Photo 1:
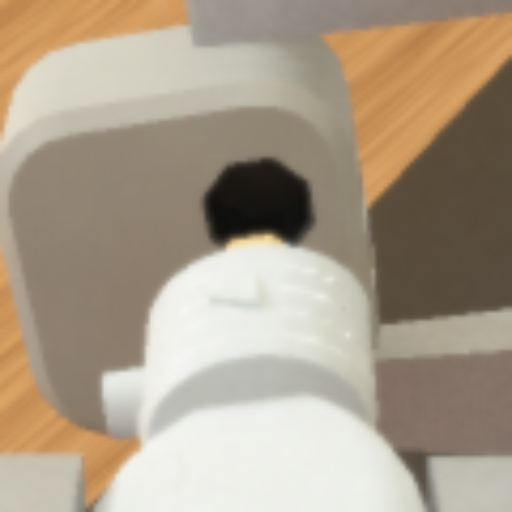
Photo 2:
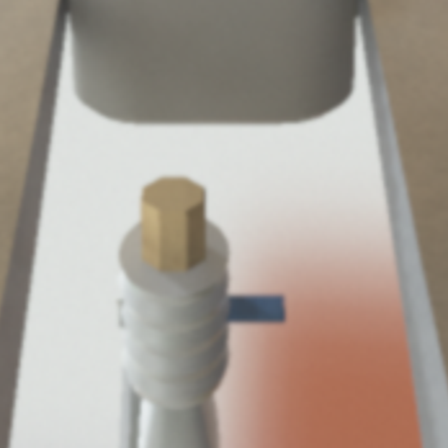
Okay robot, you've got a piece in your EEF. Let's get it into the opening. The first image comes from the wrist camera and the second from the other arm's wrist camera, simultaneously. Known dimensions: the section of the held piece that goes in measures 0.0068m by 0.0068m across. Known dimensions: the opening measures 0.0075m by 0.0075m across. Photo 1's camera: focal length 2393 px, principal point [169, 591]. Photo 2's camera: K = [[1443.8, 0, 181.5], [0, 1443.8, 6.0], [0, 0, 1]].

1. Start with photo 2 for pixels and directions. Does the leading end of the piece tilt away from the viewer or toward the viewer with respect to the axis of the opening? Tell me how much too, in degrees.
0 deg
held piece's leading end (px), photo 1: [259, 278]
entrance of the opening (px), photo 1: [258, 210]
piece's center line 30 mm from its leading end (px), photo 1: [256, 486]
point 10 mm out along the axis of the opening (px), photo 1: [258, 266]
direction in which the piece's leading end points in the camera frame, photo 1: [0.04, -0.54, 0.84]
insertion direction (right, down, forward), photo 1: [0.03, -0.54, 0.84]
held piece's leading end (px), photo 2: [173, 193]
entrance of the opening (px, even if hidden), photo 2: [171, 93]
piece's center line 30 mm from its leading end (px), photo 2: [177, 413]
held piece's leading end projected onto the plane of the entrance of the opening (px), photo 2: [170, 93]
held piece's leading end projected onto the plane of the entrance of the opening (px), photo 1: [259, 210]
